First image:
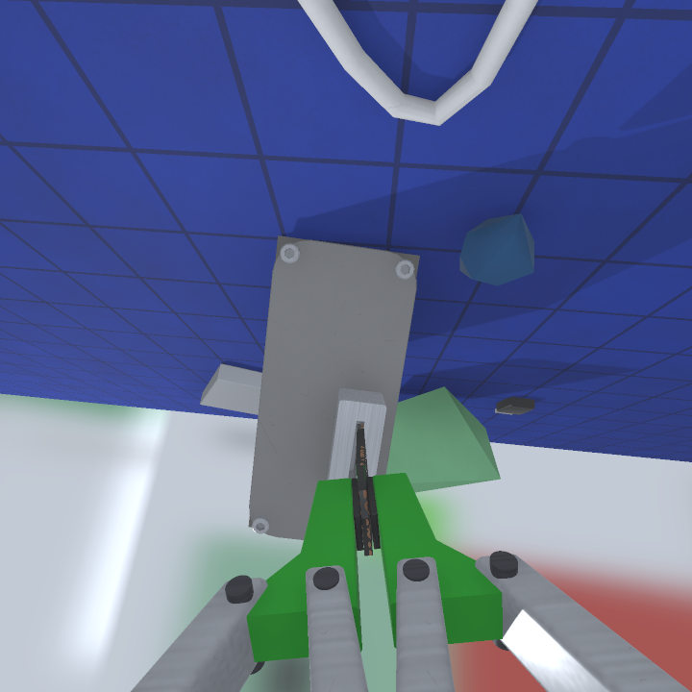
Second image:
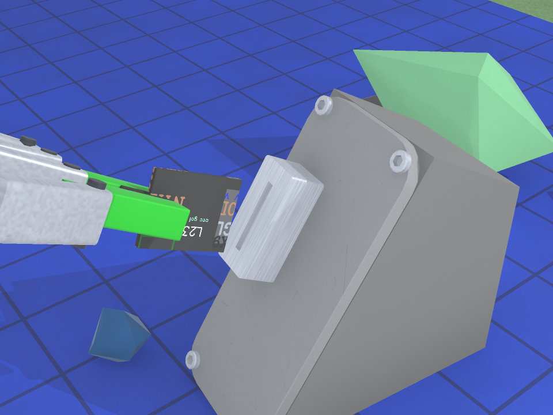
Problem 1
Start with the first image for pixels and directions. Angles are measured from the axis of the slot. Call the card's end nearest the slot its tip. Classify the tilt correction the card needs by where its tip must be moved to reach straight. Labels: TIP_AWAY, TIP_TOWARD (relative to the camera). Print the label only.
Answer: TIP_TOWARD

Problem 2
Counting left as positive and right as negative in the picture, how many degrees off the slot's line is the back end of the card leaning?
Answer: 3°

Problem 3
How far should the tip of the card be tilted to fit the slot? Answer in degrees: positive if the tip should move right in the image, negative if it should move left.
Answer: -3°

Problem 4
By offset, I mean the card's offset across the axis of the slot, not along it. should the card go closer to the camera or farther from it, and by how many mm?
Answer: farther from the camera, 1.5 mm

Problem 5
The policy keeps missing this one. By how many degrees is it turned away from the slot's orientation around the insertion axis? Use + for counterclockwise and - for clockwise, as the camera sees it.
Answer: 13°

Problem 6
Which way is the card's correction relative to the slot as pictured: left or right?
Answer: Left
